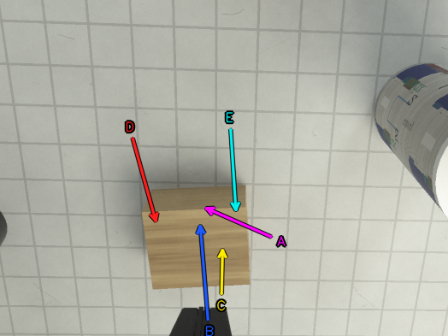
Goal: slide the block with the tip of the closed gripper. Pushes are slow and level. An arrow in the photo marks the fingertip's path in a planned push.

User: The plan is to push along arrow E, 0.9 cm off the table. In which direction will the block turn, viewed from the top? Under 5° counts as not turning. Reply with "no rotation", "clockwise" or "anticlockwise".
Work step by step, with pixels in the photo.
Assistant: The push goes from (230, 129) to (235, 209).
In the photo, it goes mostly down.
The center of mass is at (200, 236). Projected to the push's height, it's at (201, 229).
The push's line passes right of the center of mass.
Pushing down, right of the center of mass, turns it clockwise.
Answer: clockwise
